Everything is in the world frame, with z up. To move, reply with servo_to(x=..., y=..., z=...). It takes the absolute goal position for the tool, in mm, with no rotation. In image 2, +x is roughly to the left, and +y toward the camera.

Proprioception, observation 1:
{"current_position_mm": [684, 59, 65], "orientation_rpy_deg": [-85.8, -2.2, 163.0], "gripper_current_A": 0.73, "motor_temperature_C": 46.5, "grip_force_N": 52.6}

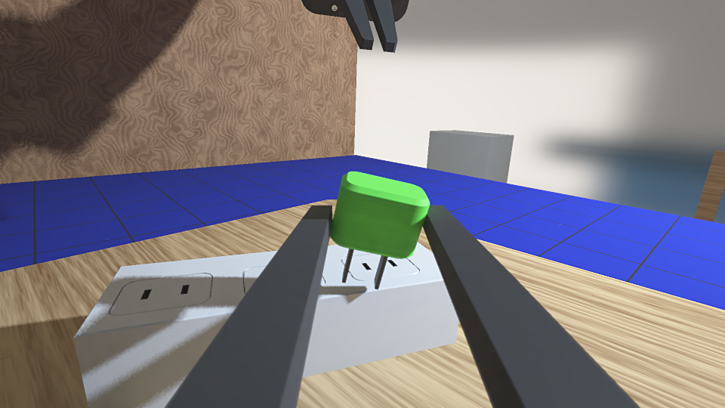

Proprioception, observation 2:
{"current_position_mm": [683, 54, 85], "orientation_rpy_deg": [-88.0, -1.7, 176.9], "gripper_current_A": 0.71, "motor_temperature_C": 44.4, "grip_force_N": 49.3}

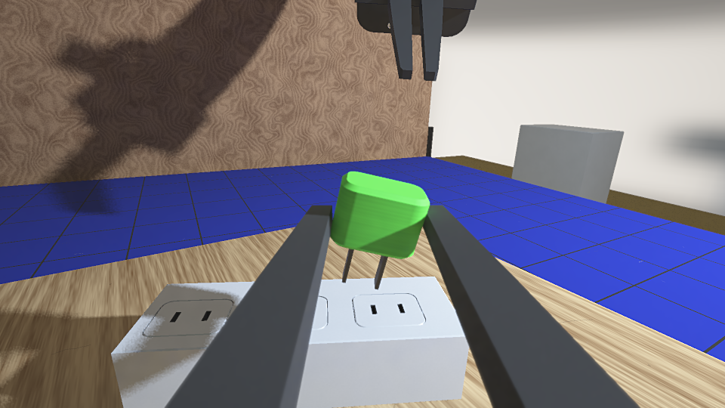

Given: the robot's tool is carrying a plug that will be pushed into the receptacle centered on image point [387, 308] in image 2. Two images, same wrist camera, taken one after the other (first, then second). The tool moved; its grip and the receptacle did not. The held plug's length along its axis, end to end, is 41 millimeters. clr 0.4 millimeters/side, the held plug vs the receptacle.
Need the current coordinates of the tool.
[683, 54, 85]
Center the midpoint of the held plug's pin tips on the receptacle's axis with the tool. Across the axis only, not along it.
servo_to(x=669, y=37, z=85)
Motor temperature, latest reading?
44.4 C
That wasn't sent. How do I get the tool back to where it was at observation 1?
servo_to(x=684, y=59, z=65)
